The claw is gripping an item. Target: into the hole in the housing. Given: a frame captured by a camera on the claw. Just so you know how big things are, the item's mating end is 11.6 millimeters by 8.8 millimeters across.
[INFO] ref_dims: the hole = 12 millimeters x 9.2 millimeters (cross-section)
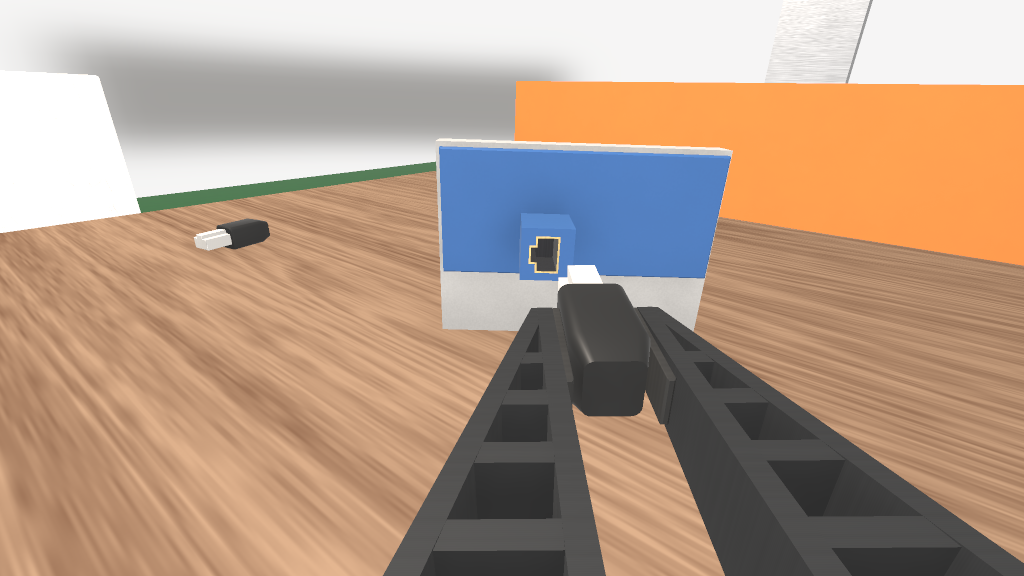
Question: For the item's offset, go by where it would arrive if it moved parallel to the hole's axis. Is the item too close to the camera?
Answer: Yes.
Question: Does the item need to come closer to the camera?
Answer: No.
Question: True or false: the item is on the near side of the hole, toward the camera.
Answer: True
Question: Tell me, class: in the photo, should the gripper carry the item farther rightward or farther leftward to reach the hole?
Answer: It should carry it farther leftward.
